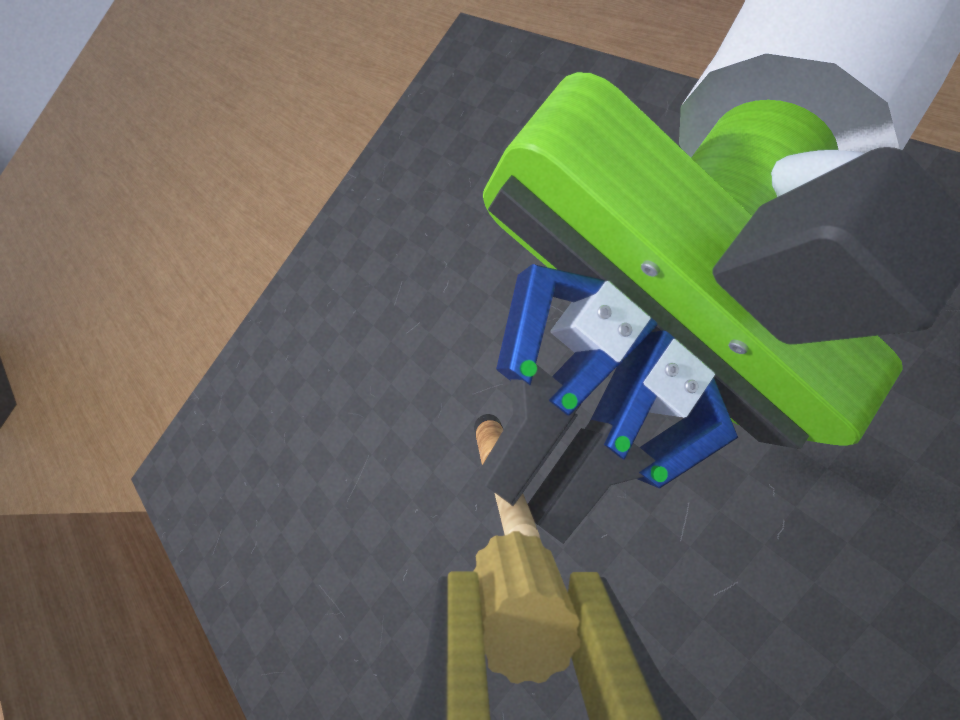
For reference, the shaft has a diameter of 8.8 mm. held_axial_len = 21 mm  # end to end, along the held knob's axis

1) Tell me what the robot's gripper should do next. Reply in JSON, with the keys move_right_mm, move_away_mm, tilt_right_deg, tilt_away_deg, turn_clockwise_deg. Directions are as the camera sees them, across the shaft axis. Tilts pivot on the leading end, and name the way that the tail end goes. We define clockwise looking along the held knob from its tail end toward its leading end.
{"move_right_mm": 4.1, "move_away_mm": 6.3, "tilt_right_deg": 0, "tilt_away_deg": 0, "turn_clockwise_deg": 0}
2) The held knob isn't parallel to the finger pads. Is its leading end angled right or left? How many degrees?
0.0°
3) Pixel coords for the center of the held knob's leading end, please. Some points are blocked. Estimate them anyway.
[513, 569]
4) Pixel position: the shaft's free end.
[524, 543]
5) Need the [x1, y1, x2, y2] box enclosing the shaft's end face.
[515, 534, 533, 552]
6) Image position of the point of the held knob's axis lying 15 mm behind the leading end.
[525, 616]
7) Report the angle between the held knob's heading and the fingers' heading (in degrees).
7.5
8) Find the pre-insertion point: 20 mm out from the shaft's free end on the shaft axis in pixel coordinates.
[539, 591]
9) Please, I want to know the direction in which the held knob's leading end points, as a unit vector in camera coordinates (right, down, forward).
[-0.07, -0.15, 0.99]
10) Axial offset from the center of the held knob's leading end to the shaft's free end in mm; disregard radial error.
19 mm
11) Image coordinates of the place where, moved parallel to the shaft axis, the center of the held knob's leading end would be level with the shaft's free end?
[503, 526]
